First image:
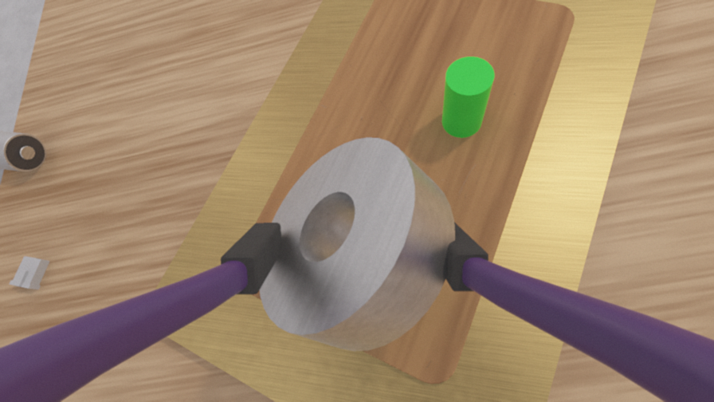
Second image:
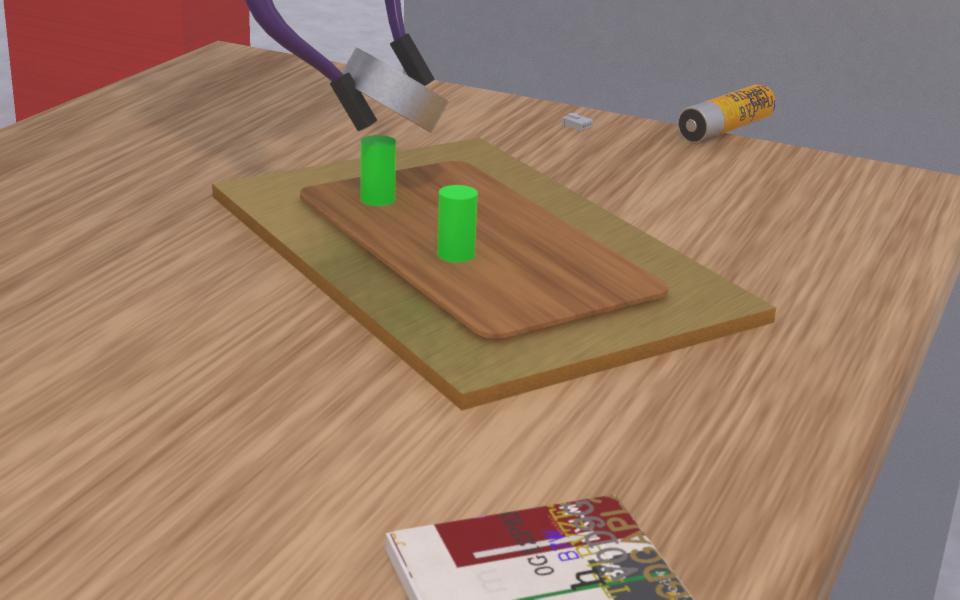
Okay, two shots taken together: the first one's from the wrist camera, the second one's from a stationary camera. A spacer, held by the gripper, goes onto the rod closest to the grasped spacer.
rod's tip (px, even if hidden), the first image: x=392, y=262
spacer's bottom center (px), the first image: x=369, y=251
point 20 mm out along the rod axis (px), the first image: x=385, y=248
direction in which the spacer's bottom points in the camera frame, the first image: [0.65, 0.46, 0.61]
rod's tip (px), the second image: x=378, y=140
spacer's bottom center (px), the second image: x=384, y=106
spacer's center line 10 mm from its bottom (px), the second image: x=395, y=87
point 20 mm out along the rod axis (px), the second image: x=378, y=100
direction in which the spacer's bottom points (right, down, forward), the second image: [-0.50, 0.86, 0.08]
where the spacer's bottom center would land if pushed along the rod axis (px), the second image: x=384, y=138
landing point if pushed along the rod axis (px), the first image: x=377, y=262
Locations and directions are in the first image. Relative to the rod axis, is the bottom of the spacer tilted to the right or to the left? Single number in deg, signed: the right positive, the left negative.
31
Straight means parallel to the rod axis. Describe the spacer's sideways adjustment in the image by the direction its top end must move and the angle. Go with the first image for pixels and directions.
Right, 31°
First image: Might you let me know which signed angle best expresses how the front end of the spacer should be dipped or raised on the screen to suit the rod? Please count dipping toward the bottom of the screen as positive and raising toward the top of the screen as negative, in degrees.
-13°
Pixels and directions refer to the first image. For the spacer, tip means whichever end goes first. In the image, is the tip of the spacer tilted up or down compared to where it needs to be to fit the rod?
down
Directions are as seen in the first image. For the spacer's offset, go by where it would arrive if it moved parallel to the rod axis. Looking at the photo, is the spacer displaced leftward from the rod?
Yes
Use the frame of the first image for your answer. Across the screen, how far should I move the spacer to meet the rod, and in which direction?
4.7 mm to the right
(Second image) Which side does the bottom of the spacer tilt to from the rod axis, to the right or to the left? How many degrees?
29° left
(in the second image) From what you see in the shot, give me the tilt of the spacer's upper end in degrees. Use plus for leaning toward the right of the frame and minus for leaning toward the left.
29°
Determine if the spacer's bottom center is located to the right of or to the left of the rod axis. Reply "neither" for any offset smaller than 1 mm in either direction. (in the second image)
right
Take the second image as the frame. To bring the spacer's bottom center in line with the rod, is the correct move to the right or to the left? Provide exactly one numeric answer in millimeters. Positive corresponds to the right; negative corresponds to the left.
-2.9
